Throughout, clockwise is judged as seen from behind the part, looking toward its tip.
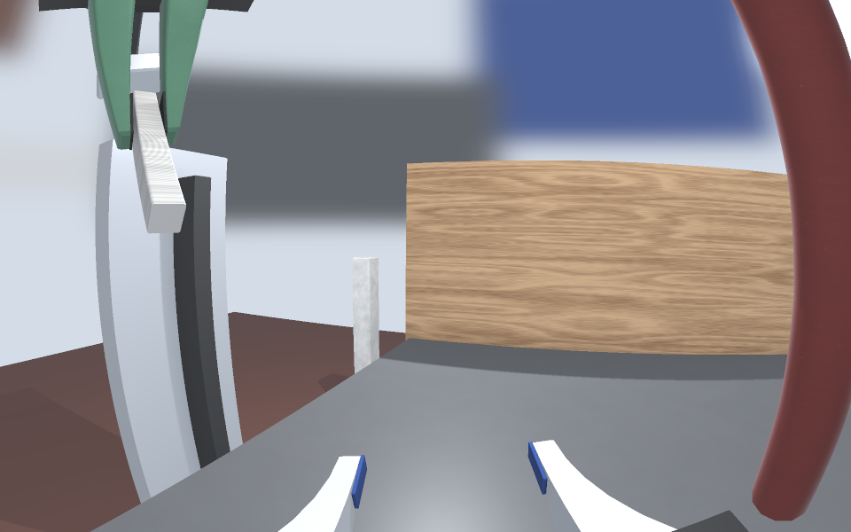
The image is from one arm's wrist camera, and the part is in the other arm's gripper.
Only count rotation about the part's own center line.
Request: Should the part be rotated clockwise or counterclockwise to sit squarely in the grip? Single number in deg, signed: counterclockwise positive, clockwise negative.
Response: -10
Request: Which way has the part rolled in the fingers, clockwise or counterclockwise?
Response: counterclockwise
